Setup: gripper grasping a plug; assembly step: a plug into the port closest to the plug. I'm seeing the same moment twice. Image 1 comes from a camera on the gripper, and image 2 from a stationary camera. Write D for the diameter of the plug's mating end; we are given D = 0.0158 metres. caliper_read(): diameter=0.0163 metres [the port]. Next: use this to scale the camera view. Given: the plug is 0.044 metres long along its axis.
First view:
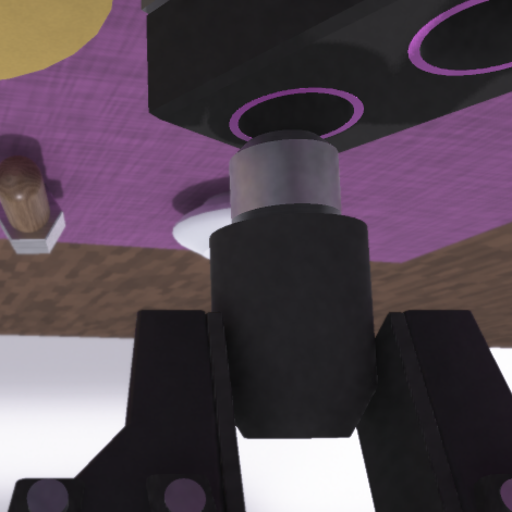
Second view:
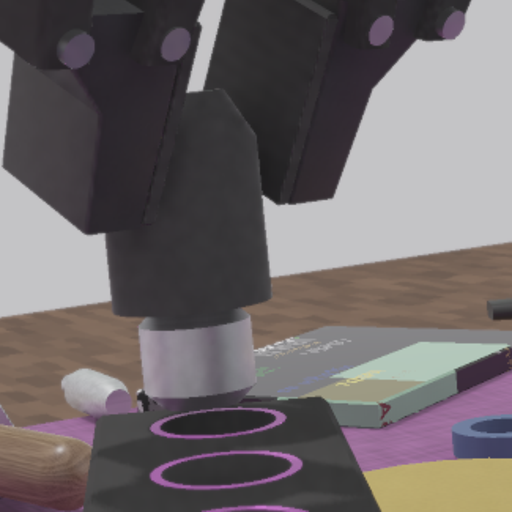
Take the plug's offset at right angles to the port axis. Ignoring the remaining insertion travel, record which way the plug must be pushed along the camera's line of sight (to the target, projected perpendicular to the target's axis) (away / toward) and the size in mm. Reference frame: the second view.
Toward, 3.9 mm
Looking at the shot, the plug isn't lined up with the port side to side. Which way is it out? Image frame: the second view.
Left
